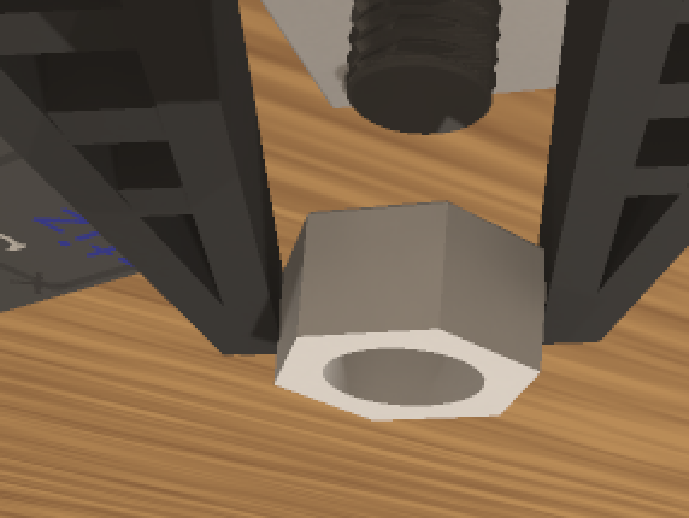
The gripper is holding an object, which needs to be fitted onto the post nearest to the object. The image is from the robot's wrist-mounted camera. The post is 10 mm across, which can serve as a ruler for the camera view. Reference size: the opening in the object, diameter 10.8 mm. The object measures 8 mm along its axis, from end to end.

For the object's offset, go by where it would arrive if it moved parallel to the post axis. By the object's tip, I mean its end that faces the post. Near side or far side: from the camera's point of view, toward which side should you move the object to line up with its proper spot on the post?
Near side

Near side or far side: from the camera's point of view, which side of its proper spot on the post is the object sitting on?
Far side

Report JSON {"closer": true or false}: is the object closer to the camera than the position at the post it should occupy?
{"closer": false}
